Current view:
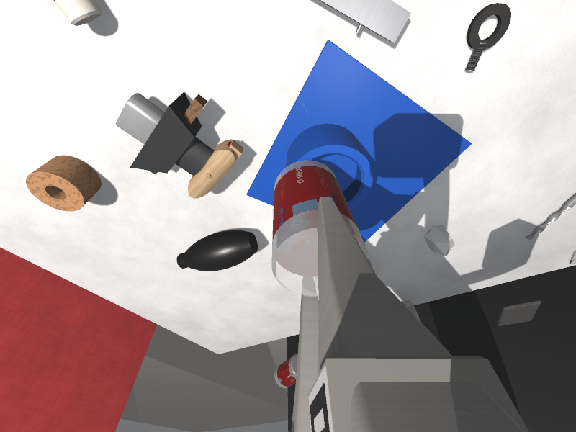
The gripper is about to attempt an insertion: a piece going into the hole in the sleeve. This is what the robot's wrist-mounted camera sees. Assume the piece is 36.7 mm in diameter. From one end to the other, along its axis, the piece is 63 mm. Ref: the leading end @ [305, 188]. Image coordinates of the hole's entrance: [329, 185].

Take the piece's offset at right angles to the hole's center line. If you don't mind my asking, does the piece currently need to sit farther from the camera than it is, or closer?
farther
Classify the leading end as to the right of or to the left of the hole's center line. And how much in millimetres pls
Left, 14.2 mm
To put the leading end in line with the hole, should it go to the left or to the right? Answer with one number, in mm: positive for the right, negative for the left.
14.2
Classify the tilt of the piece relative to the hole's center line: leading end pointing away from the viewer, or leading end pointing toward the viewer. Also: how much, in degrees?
Away, 6°
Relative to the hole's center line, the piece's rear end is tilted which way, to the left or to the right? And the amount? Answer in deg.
Right, 2°
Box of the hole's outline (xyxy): [297, 155, 362, 210]
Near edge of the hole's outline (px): [325, 156]
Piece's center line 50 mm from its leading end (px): [316, 245]
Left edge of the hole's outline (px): [297, 191]
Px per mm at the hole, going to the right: 1.7
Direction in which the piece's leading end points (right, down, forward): [-0.04, -0.58, 0.81]
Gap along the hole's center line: 5.6 mm
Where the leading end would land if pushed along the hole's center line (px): [304, 183]
